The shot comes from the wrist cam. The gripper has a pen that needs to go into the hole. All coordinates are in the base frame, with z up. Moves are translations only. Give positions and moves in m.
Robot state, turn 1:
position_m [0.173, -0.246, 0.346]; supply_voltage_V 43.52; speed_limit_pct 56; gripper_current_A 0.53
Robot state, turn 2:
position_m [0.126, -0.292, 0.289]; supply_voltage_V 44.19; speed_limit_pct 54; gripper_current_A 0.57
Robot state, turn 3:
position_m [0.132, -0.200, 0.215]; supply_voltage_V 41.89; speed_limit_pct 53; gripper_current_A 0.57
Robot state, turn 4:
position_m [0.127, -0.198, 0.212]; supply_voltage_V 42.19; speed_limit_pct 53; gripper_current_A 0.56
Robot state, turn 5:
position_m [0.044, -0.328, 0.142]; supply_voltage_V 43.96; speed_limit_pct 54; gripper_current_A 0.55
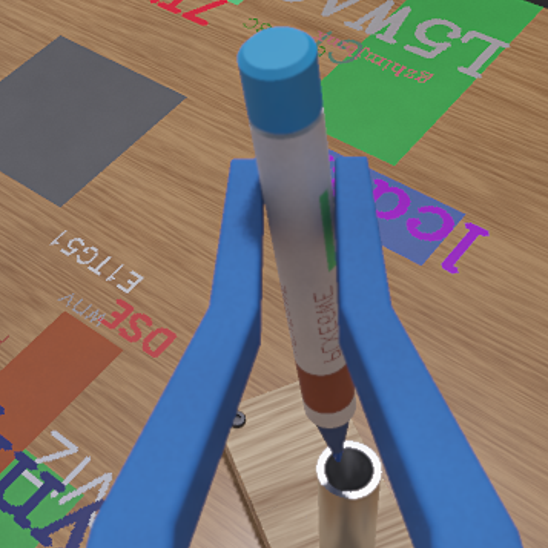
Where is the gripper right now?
[0.044, -0.328, 0.142]
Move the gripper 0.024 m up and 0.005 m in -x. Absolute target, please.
[0.039, -0.328, 0.166]
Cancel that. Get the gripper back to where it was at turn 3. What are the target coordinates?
[0.132, -0.200, 0.215]
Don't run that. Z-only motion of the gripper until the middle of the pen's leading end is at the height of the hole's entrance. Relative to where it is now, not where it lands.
[0.000, 0.000, -0.003]
